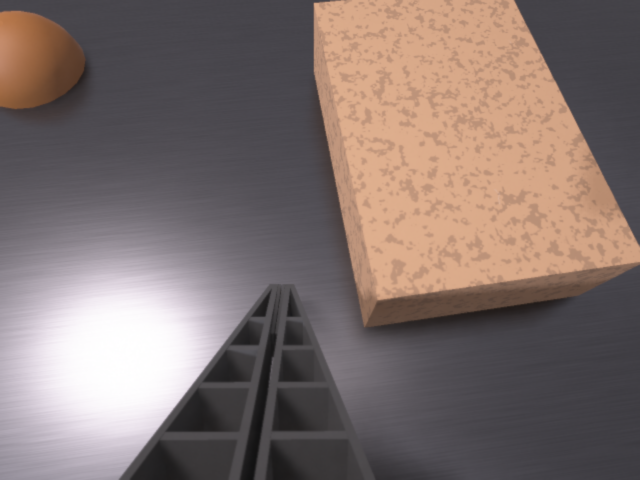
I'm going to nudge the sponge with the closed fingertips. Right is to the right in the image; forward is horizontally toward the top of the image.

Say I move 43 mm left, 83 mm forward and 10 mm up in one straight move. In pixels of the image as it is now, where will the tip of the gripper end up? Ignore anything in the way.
(170, 65)

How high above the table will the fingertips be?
18 mm

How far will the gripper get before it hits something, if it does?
All the way
